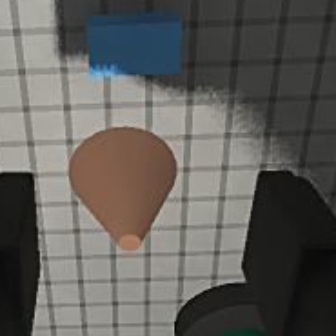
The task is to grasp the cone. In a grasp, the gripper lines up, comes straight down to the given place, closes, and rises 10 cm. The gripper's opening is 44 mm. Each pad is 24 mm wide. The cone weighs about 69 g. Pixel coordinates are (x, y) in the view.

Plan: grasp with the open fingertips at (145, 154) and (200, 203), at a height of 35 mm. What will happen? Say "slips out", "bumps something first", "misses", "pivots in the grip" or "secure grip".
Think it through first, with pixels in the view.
Way in: clear.
Between the pads: nothing. They close 6 mm to the side of it.
Answer: misses
